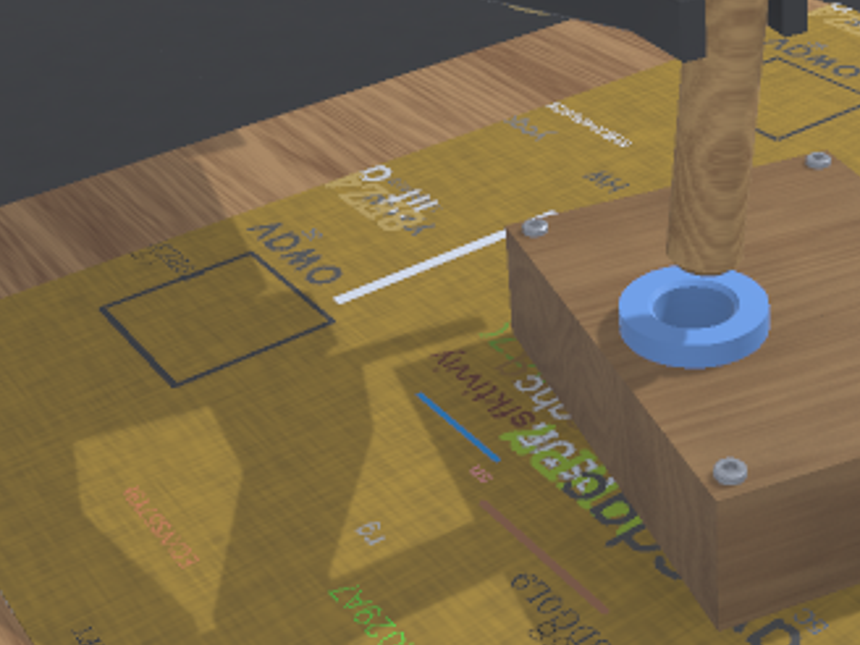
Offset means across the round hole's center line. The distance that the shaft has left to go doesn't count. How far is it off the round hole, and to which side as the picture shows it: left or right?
2 mm to the right

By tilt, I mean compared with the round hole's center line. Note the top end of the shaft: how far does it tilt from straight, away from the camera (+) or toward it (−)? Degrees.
3.1°

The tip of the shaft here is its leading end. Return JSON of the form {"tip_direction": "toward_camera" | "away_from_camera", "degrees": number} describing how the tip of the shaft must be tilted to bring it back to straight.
{"tip_direction": "away_from_camera", "degrees": 3.1}

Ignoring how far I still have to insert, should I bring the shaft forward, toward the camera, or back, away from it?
I should bring it back.

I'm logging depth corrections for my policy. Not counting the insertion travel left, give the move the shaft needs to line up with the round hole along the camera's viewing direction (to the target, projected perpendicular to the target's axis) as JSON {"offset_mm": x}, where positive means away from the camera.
{"offset_mm": 4}

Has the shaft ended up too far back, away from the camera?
No

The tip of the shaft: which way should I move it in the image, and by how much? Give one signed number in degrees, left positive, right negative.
-5.5°
